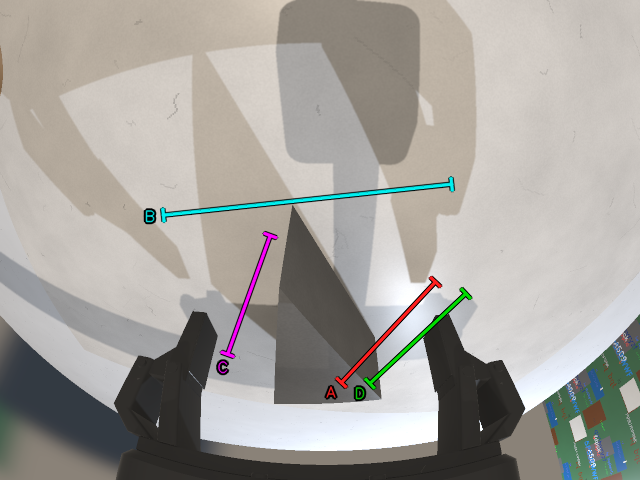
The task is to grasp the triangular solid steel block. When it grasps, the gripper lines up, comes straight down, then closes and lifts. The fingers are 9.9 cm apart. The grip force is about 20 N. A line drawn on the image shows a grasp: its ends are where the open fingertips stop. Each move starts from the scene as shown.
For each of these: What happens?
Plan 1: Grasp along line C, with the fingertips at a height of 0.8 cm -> A finger hits the triangular solid steel block on the way in.
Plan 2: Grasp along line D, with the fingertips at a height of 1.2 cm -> The fingers miss it, and close on air.
